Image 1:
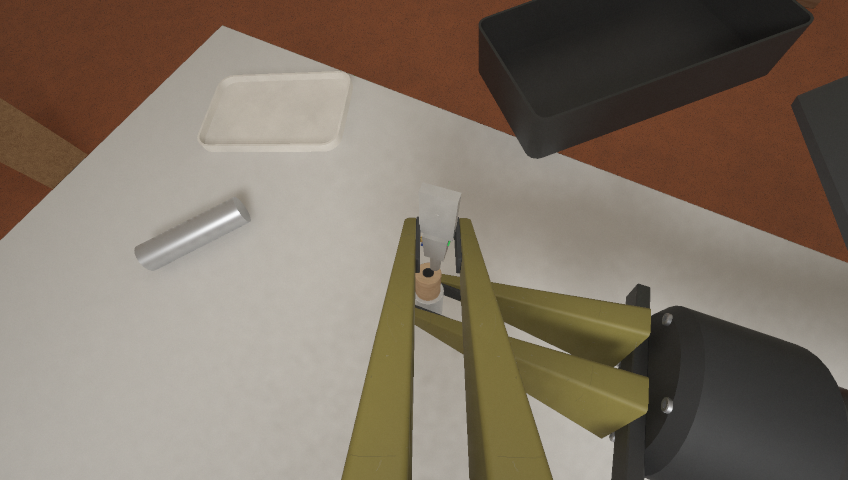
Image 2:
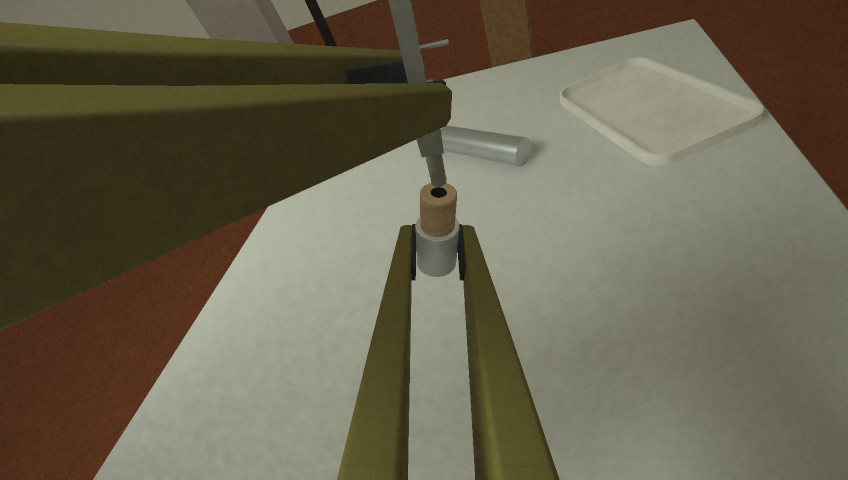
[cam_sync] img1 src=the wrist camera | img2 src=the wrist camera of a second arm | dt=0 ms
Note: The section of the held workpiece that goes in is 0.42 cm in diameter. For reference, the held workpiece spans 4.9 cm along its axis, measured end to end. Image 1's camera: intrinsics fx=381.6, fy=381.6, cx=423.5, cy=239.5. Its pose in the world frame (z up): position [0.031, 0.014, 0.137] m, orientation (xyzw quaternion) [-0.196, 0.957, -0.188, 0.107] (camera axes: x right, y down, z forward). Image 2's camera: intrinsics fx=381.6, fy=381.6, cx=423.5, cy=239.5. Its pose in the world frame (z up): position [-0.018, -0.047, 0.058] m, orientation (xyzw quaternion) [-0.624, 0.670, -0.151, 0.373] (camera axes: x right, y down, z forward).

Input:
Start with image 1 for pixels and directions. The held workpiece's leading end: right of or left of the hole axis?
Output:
right

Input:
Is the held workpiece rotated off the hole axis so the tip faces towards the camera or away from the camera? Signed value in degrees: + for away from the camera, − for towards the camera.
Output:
+11.4

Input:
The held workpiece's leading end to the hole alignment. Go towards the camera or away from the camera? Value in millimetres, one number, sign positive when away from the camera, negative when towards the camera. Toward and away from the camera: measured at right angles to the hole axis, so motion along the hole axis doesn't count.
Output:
+1.1

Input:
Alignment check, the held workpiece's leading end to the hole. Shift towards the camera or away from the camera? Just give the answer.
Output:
away
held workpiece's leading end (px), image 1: (435, 266)
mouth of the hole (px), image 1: (428, 272)
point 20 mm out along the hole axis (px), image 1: (428, 241)
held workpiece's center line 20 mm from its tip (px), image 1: (436, 242)
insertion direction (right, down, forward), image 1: [0.00, 0.64, 0.76]
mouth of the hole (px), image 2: (438, 192)
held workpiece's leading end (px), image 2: (439, 181)
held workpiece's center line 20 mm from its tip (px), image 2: (425, 118)
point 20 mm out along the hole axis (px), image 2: (440, 130)
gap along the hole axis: 6.0 mm
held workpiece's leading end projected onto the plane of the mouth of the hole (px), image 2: (438, 198)
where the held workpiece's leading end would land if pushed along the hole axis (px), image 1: (434, 275)

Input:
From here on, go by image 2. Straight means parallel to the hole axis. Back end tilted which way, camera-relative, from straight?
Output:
Toward the camera.

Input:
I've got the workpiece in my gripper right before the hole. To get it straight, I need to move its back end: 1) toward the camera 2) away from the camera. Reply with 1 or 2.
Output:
2
